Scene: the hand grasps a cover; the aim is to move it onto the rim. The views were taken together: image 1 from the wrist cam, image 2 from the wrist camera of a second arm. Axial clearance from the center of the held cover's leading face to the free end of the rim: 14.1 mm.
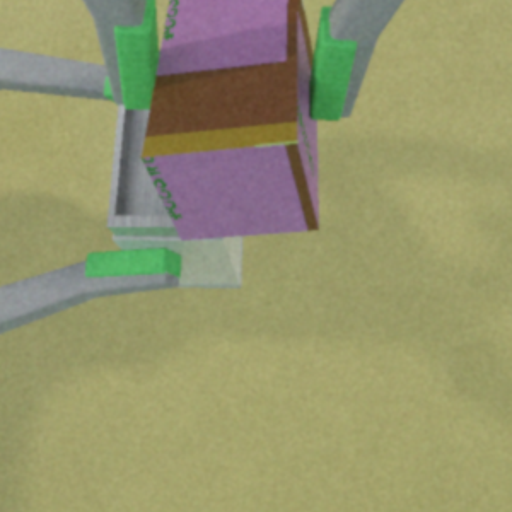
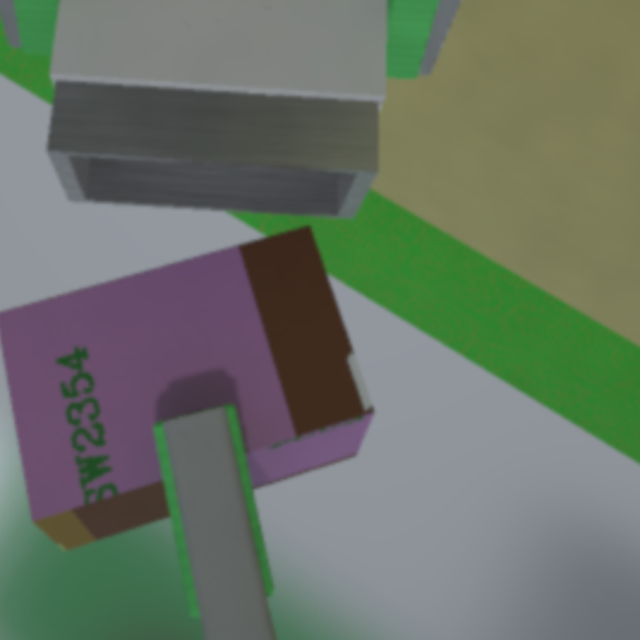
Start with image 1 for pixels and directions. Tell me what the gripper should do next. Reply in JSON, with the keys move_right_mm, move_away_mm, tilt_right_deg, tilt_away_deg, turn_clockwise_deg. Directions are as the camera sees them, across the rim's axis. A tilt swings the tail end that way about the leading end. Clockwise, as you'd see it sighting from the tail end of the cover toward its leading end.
{"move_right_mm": -21.6, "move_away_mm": 14.7, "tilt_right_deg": 3, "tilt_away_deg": -21, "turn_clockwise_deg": 1}
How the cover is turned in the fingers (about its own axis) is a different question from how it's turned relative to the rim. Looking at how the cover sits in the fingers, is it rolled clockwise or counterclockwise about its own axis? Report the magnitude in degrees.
Clockwise, 1°
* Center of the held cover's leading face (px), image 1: [254, 148]
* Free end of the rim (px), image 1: [167, 140]
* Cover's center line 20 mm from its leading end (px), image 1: [238, 96]
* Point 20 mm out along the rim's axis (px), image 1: [156, 112]
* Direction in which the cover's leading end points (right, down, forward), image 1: [0.18, 0.67, 0.72]
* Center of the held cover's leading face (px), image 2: [163, 299]
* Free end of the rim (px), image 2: [212, 187]
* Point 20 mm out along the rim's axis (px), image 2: [203, 313]
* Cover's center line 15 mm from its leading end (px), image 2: [184, 382]
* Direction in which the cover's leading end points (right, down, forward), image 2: [-0.30, -0.82, 0.49]
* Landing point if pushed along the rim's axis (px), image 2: [170, 221]
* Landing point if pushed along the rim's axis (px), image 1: [256, 165]
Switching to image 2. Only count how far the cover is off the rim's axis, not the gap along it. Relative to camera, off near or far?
Far
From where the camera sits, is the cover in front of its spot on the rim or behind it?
behind
